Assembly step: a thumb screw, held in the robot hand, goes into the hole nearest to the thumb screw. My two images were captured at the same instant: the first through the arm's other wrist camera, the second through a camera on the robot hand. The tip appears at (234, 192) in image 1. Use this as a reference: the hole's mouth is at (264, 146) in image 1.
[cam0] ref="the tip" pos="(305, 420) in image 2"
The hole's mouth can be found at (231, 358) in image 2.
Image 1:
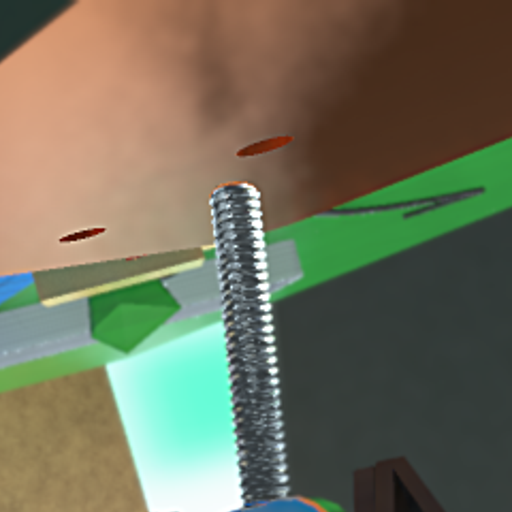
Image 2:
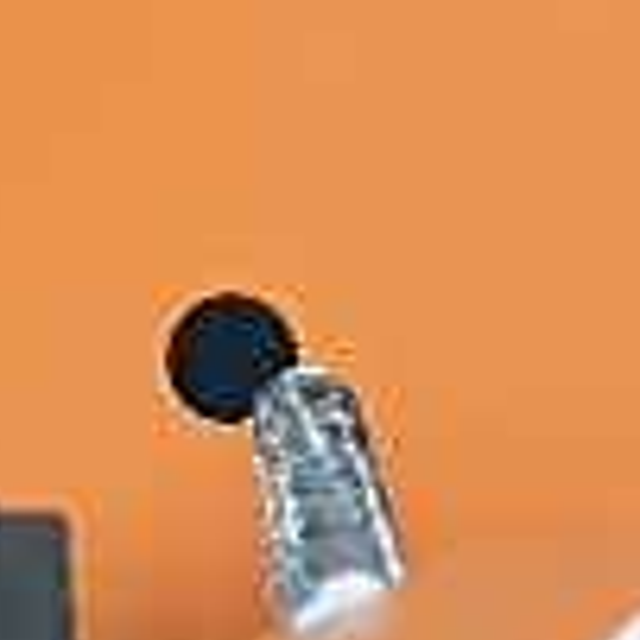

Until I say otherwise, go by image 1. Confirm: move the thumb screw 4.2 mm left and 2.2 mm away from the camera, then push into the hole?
No. That move goes the wrong way. Swing the thumb screw's tail end 8° right and 19° away from the camera, pivoting on its tip. Shift the thumb screw 4.2 mm right and 2.2 mm away from the camera. Then slide it straight in.
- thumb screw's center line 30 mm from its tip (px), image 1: (263, 486)
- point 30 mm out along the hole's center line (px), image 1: (339, 431)
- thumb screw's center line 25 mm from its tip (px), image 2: (339, 587)
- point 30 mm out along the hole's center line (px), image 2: (199, 243)
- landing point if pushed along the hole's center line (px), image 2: (306, 429)
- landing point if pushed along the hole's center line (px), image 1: (223, 153)
